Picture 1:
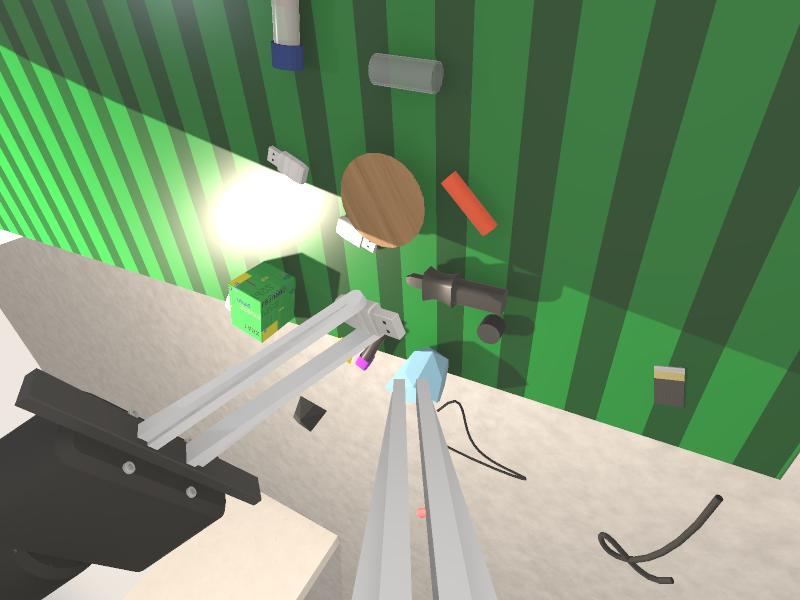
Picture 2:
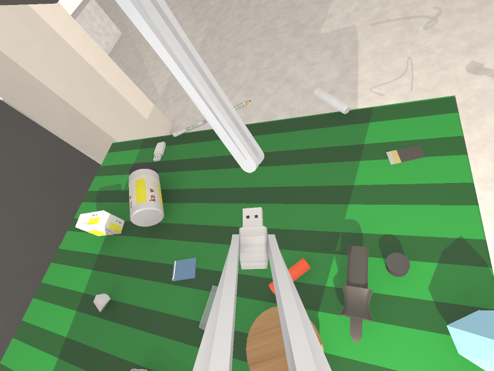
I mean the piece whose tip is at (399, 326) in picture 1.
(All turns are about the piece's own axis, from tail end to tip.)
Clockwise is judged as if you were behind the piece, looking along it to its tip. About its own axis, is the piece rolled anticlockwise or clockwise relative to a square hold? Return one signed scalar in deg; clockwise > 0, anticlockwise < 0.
-13
